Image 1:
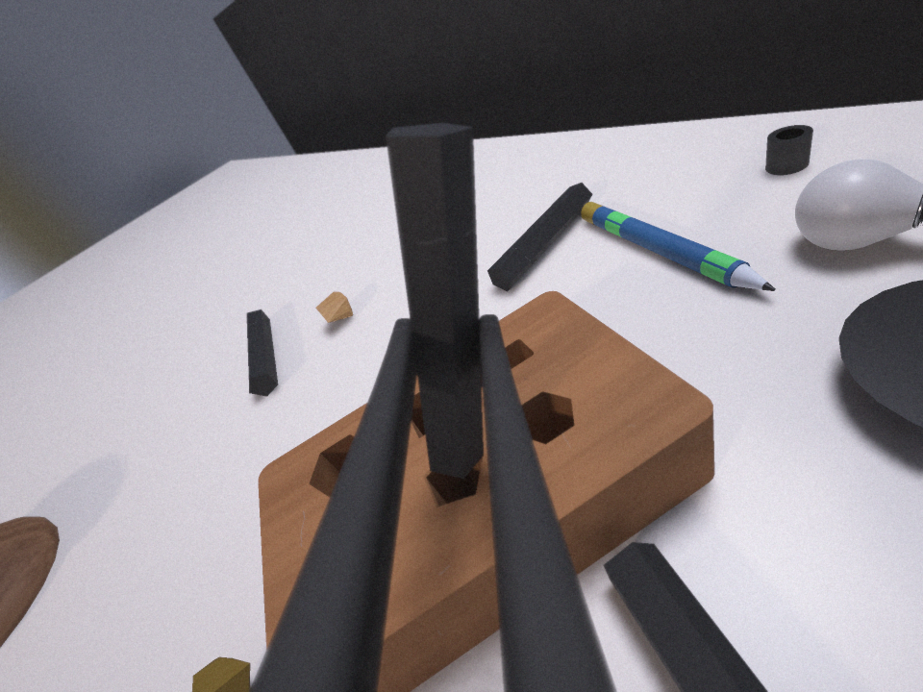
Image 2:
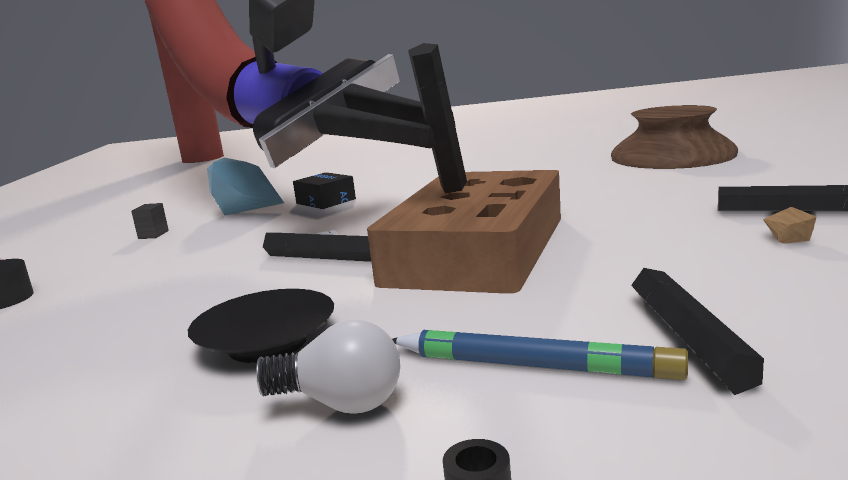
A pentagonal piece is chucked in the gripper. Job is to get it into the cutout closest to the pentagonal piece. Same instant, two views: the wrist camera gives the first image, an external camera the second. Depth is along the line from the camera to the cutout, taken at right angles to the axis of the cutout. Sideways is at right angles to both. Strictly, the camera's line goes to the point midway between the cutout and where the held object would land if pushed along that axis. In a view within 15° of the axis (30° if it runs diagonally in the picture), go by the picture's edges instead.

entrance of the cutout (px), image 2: (456, 195)
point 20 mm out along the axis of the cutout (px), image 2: (453, 167)
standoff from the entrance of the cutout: 8 mm
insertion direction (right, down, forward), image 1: [0.36, 0.70, 0.62]
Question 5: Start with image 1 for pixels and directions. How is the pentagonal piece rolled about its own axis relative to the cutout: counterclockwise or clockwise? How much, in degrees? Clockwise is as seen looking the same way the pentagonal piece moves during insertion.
clockwise, 22.8°
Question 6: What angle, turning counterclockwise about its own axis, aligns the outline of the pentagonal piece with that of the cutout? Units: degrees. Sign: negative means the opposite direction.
22.8
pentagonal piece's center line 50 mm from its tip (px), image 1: (443, 327)
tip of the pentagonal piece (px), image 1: (454, 456)
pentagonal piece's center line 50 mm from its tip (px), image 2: (438, 120)
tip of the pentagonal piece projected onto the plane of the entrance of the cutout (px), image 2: (454, 196)
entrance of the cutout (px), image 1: (453, 475)
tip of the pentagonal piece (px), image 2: (453, 185)
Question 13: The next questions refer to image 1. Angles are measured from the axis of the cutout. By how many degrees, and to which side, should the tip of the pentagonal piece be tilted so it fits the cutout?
19.9° to the right
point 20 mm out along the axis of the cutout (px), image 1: (429, 442)
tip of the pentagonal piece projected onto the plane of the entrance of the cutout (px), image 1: (463, 469)
